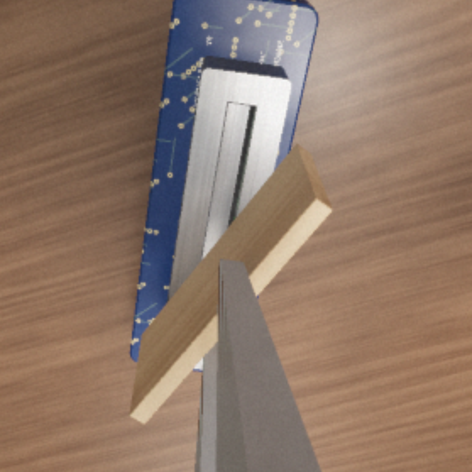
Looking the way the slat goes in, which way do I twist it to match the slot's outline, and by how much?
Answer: Counterclockwise, 27°
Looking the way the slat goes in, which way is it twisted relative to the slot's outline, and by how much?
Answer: Clockwise, 27°
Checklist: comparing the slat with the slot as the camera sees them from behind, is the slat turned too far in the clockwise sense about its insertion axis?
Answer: Yes
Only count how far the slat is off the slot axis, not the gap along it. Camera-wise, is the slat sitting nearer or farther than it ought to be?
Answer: farther
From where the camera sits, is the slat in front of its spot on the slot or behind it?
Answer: behind
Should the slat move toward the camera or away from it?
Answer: toward
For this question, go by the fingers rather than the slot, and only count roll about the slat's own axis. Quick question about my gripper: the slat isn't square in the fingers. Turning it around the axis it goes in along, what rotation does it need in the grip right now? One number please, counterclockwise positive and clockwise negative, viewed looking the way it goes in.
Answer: 27°
